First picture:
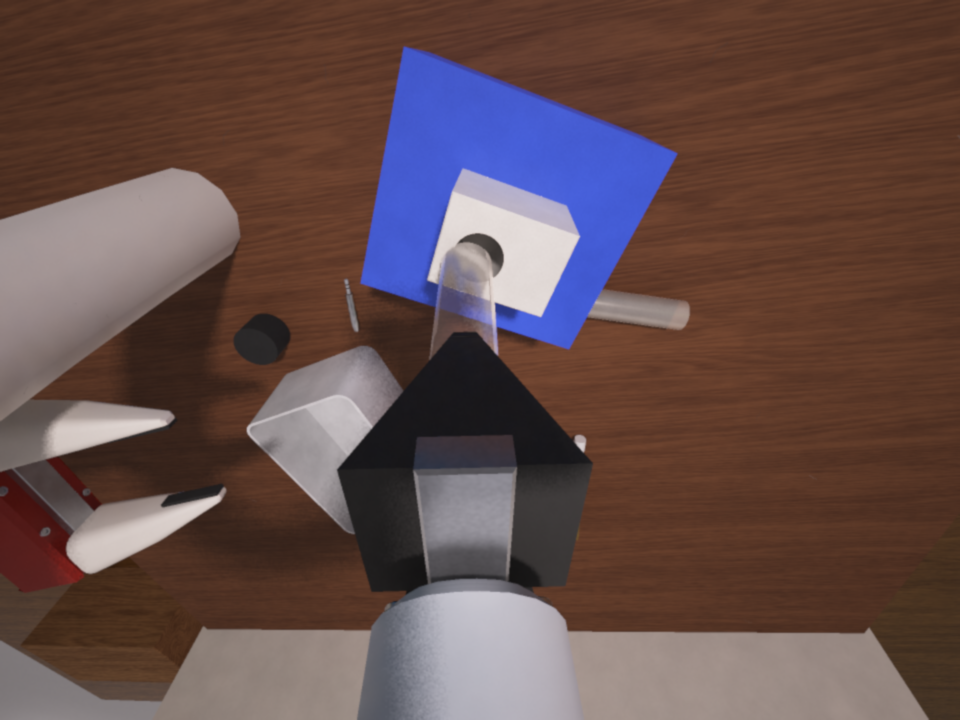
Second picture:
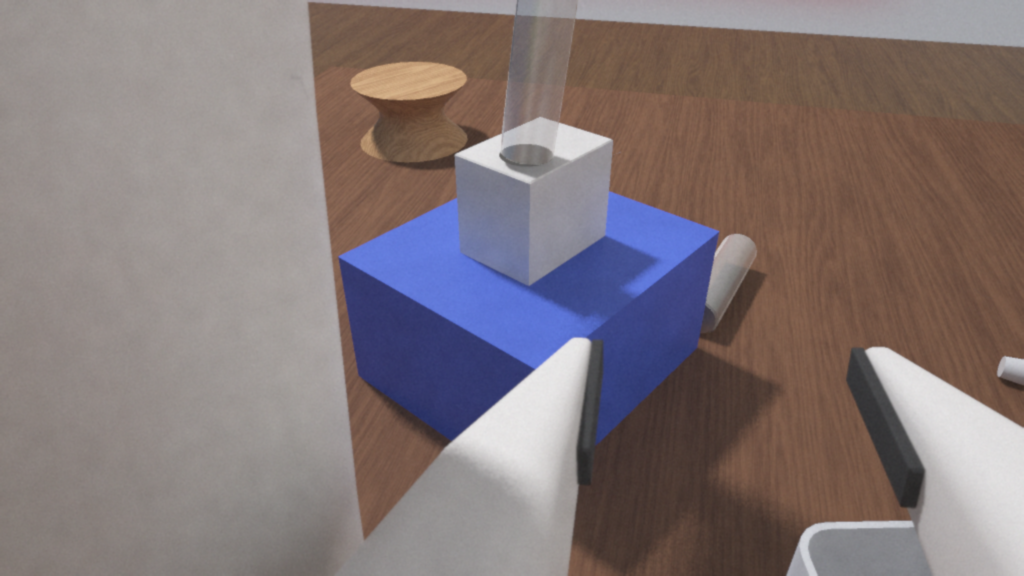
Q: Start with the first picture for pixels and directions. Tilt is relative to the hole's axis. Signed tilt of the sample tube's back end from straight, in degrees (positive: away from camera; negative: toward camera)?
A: +5°
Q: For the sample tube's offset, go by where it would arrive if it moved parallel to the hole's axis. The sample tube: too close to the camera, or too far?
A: Too far
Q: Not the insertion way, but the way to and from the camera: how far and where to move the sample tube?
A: 3.4 mm closer to the camera
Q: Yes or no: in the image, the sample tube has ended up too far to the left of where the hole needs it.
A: Yes
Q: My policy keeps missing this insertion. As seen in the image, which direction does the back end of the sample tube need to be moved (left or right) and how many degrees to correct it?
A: Left, 5 degrees
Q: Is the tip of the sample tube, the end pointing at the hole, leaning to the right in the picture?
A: No
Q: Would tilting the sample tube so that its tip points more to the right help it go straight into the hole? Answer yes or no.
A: yes
